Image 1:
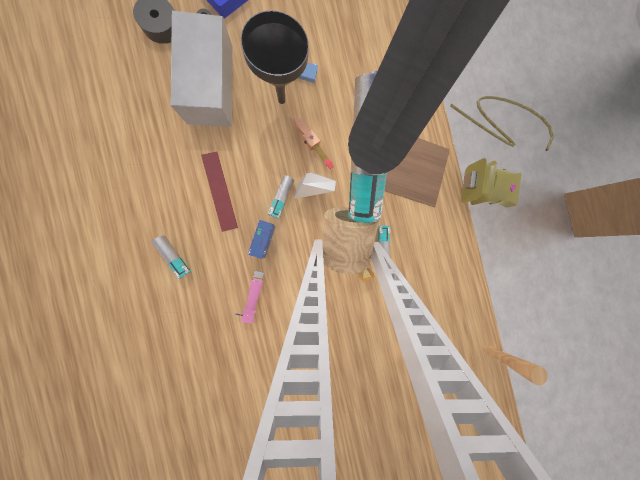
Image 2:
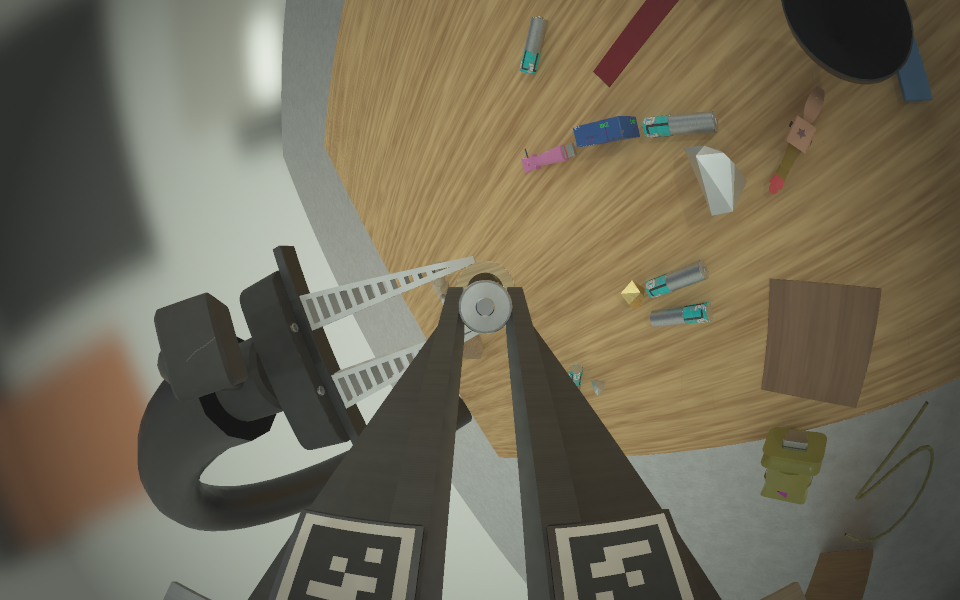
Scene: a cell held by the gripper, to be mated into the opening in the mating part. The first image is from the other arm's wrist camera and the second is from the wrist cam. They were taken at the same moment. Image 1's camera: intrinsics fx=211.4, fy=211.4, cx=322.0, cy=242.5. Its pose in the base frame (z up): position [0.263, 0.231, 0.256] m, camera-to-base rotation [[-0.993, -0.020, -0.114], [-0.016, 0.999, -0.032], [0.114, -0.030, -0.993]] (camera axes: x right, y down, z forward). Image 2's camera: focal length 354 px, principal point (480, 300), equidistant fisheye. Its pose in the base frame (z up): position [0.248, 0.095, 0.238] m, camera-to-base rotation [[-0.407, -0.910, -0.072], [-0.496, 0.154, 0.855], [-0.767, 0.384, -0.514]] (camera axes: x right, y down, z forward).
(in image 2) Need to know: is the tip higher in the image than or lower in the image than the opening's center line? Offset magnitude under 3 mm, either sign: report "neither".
lower
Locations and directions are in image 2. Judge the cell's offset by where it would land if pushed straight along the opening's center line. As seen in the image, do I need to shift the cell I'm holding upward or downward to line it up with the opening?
upward
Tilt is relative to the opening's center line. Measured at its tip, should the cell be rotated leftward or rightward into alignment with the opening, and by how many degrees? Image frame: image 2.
Leftward, 3°
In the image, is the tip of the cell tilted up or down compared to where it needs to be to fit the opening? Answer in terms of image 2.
down
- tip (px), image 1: (364, 216)
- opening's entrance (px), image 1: (351, 215)
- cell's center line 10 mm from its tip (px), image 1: (366, 194)
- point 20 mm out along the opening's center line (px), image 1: (357, 170)
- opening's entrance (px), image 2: (485, 291)
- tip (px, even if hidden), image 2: (485, 306)
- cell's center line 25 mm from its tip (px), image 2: (485, 306)
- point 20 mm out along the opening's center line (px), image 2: (488, 293)
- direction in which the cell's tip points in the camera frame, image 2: [0.01, 0.01, 1.00]
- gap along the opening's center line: 1 mm
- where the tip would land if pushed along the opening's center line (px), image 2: (485, 305)
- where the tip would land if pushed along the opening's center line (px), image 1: (364, 218)
